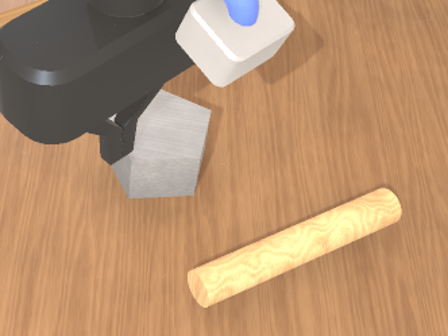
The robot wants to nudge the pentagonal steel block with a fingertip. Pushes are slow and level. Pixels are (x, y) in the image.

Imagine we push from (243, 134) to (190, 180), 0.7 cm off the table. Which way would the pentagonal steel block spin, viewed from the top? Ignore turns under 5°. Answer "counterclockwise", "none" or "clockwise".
clockwise
